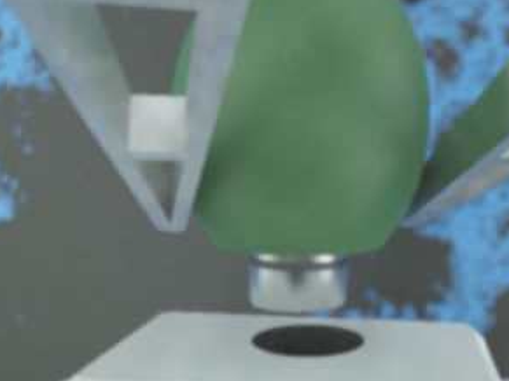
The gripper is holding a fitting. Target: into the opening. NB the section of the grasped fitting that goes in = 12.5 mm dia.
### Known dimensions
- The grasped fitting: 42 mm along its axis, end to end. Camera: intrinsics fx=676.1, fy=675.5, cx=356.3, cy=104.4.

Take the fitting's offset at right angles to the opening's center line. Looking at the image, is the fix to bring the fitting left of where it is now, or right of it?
The fix is to bring it right.
